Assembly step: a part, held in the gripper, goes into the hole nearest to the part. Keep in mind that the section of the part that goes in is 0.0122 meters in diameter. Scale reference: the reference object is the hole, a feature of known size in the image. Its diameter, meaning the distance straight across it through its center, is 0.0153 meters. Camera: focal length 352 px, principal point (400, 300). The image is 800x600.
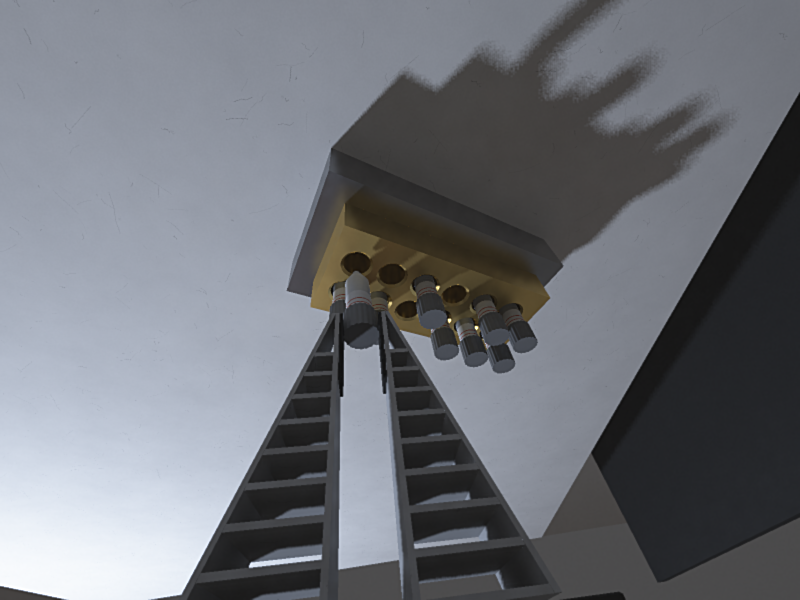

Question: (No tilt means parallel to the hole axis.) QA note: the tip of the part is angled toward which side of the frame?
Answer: Left
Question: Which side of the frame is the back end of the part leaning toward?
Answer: Right
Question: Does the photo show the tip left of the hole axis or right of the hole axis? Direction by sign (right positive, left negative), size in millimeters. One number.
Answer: -0.6
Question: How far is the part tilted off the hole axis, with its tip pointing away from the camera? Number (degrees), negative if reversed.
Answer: 5.8
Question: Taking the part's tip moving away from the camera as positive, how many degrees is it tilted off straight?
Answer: 5.8°
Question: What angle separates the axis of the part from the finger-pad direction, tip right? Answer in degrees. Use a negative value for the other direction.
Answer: -2.0
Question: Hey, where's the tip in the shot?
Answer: (356, 273)
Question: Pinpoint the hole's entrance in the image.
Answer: (357, 265)
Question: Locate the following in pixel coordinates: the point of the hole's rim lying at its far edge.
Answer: (357, 275)
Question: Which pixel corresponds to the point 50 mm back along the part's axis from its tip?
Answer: (361, 335)
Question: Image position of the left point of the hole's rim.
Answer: (343, 265)
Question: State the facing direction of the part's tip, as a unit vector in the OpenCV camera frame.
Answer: [-0.15, -0.59, 0.80]
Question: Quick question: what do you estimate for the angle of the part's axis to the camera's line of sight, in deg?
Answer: 31.7°
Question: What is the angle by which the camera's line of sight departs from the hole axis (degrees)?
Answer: 36.1°
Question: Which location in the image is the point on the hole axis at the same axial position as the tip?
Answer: (357, 274)
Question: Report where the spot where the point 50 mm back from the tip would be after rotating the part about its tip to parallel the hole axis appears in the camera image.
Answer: (357, 343)
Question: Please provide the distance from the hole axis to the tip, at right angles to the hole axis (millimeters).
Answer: 0.9 mm
